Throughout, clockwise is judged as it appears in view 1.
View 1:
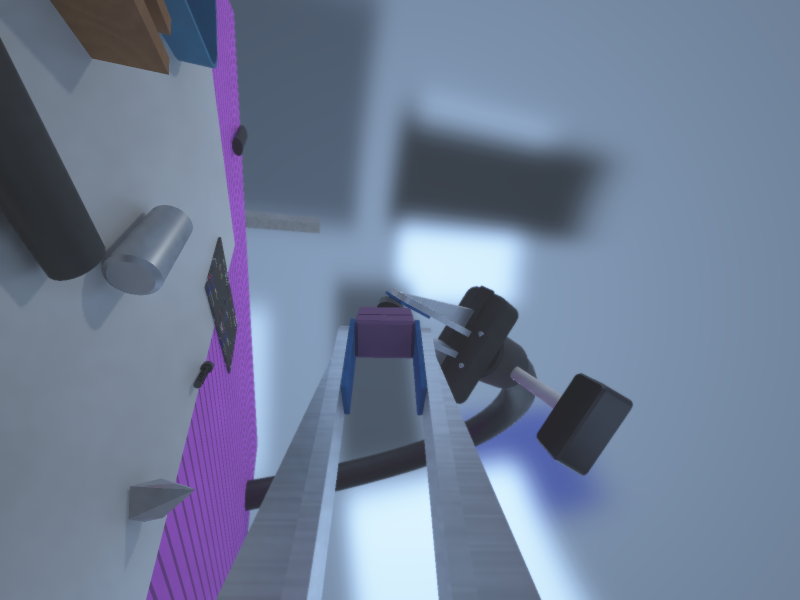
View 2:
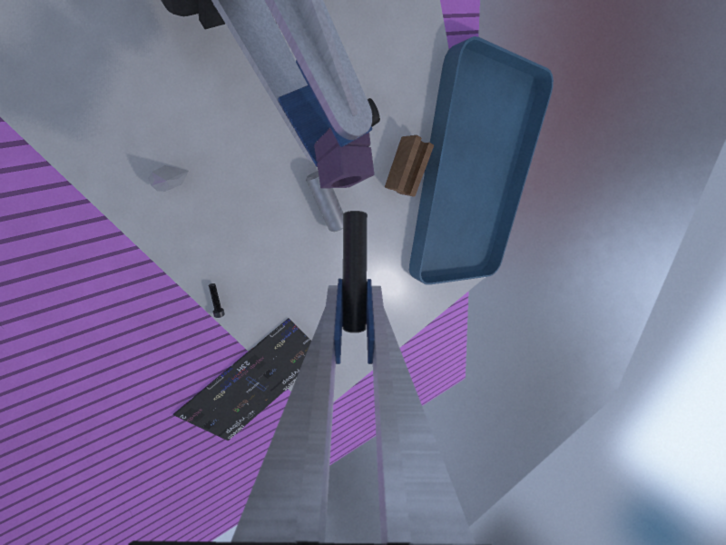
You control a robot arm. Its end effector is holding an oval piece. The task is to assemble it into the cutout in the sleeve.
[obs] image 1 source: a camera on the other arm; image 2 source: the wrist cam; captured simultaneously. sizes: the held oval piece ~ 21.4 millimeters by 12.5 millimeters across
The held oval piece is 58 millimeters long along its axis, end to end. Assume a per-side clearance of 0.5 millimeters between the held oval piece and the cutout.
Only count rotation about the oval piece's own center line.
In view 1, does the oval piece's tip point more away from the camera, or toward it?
Toward
